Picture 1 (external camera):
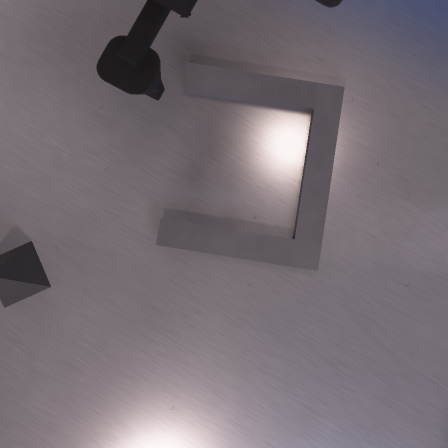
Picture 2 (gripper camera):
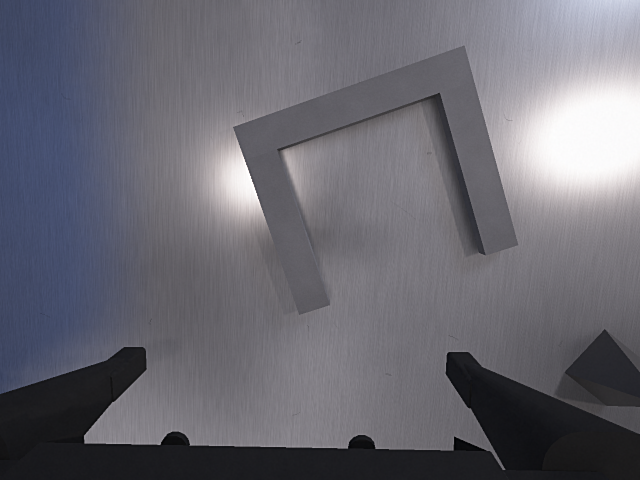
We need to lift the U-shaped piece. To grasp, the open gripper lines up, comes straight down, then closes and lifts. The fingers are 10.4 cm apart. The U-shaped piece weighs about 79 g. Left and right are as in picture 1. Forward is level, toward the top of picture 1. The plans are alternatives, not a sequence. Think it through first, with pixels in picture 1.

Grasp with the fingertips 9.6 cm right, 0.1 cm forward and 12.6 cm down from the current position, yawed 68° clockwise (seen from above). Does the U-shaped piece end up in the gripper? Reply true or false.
Open fingertips: (262, 79) and (387, 92)
Their height above the table: 0.3 cm
Way in: a finger hits the U-shaped piece at (254, 79).
Answer: false

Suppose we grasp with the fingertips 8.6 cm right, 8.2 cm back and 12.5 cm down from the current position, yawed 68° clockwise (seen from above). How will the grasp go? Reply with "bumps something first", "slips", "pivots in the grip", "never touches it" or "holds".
Open fingertips: (250, 177) and (377, 191)
Their height above the table: 0.4 cm
Way in: clear.
The fingers overlap it by 0.7 cm from their tips.
Width at the pads: 2.1 cm
Once gripped, the pads press on it head-on.
Weight: about 79 g
Center of mass: (270, 169), 4.0 cm horizontally from the middle of where it's gripped
The pads can hold that.
Answer: holds
